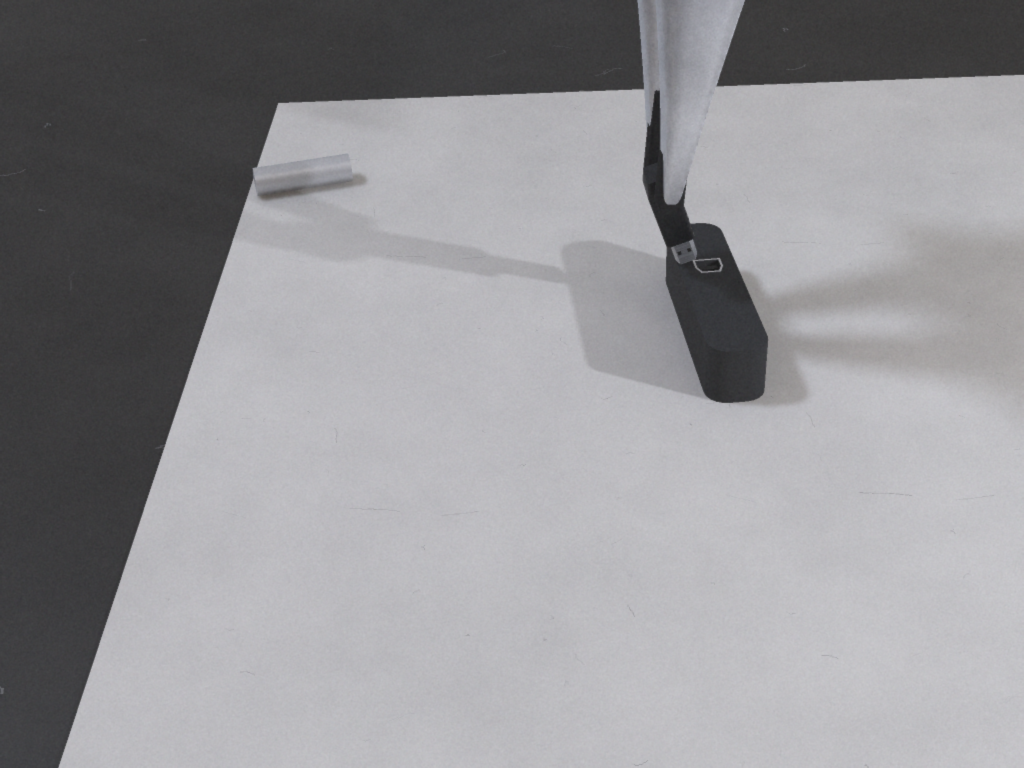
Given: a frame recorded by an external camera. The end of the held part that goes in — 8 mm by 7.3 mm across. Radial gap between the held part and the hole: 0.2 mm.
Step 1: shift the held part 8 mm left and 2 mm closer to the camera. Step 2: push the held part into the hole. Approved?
Not yet. That move goes the wrong way. Swing the held part's rear end 15° right and 17° farther from the camera, pivoting on its tip. Shift the held part 8 mm right and 2 mm closer to the camera. Then push it straight in.

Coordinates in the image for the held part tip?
(686, 255)

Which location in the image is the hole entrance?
(708, 265)

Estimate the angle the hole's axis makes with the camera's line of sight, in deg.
60°

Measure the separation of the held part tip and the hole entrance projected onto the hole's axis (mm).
3 mm

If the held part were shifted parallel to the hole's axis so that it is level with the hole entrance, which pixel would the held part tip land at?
(685, 261)

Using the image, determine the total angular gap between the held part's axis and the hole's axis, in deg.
23°
